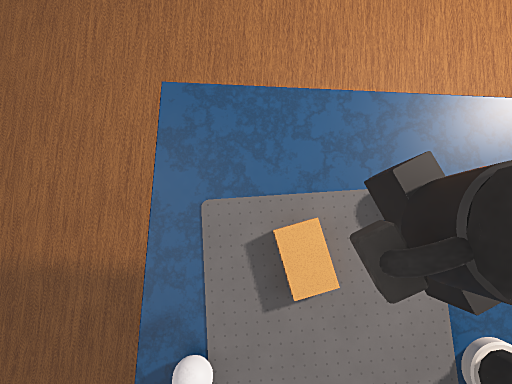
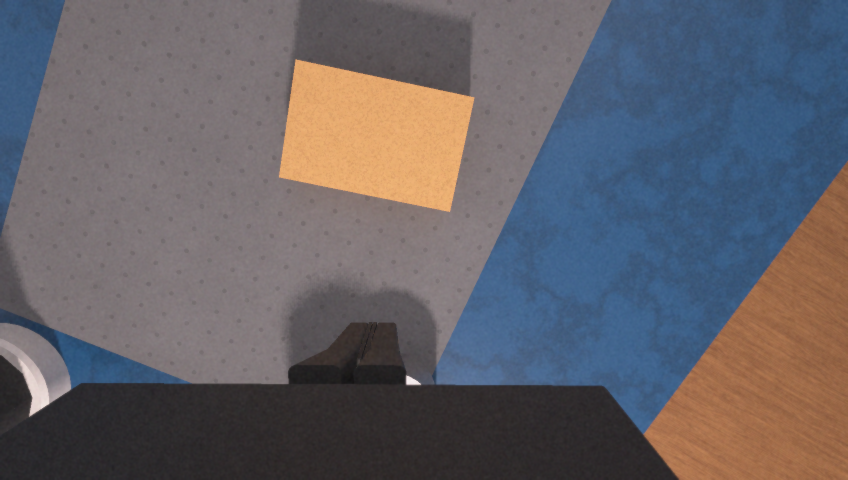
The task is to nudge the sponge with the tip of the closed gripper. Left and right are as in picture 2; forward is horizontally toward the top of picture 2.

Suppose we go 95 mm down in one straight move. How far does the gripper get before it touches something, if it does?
All the way
